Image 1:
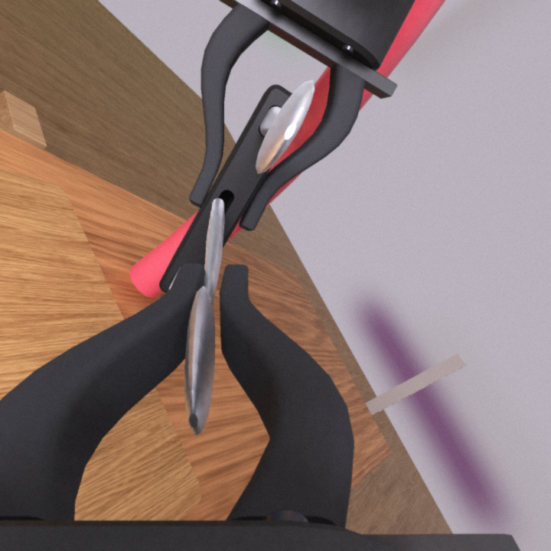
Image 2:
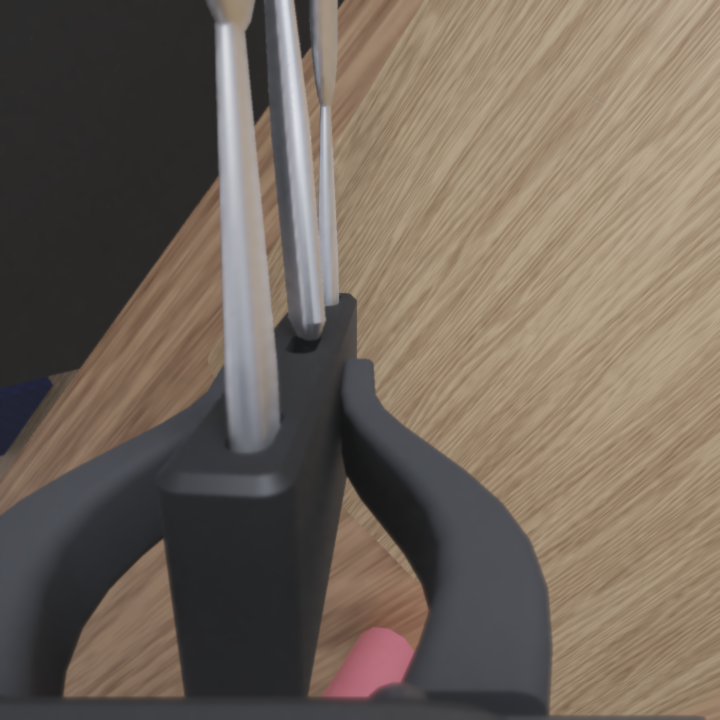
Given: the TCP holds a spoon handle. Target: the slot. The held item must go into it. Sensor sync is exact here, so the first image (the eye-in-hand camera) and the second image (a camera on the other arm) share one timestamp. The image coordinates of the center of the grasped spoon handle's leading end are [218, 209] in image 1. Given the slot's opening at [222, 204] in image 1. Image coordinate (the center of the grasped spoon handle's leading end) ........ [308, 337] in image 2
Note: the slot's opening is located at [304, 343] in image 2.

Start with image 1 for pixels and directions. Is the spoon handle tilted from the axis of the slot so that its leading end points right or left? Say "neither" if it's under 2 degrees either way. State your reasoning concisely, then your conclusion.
Leading end at [218, 209]
50 mm back along its center line: [213, 254]
If it were straight, that would be at [209, 240]
The difference has a component of 3.0 px right
At about 2.88 px/mm, that's 3.0 / 2.88 = 1.0 mm
Its back end leans asin(1.0 / 50) = 1° that way, so its leading end points left
Answer: neither
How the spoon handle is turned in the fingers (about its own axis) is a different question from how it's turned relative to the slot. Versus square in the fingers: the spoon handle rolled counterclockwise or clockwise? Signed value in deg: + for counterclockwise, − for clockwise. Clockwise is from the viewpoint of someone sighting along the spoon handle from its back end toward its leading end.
+1
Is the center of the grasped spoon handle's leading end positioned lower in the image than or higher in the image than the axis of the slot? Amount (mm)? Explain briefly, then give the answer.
Leading end at [218, 209], slot at [222, 204]
Gap along the axis ≈ 0.6 mm
Pushed straight in, it lands at [218, 209]
Its miss has a component of 4.8 px down in the image
Scale that way ≈ 2.17 px/mm
Offset = 4.8 / 2.17 = 2.2 mm
Answer: lower, 2.2 mm
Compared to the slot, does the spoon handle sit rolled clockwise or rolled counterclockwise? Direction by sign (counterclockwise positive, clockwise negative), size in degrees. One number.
+31
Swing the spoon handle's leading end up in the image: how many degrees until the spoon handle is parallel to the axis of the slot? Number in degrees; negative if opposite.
-6
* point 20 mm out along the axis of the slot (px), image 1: [220, 214]
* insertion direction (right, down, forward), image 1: [-0.06, -0.36, 0.93]
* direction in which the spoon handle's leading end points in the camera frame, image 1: [-0.08, -0.46, 0.88]
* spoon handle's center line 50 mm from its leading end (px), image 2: [286, 89]
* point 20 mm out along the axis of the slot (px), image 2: [301, 249]
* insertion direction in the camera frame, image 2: [0.00, 0.95, 0.33]
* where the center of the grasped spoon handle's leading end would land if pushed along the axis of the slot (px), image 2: [308, 339]
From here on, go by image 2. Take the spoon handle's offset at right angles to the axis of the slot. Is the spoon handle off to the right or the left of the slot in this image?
The right
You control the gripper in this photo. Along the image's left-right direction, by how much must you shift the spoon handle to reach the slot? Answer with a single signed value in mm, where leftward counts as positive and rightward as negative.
+0.9 mm
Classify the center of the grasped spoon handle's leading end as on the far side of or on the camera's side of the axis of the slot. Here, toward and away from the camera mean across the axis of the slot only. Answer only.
far side
